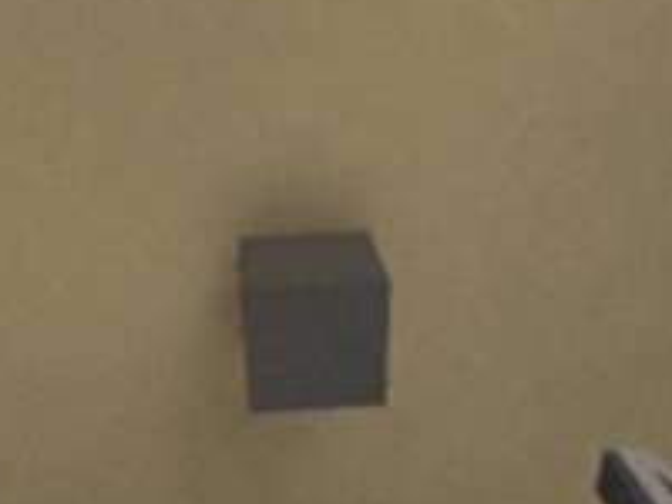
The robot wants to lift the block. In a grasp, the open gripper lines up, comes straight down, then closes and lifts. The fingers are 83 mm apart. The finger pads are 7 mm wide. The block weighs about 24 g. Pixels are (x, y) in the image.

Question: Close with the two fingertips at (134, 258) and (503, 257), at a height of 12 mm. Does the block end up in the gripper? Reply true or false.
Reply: true
